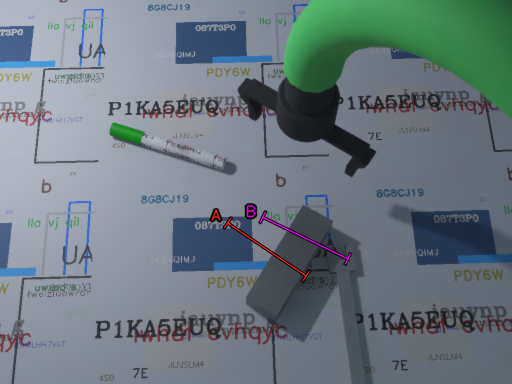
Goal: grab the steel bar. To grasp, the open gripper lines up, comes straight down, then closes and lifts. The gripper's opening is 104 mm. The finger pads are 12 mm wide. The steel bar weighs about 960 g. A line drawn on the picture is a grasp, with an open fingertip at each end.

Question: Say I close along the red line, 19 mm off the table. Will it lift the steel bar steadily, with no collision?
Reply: Yes
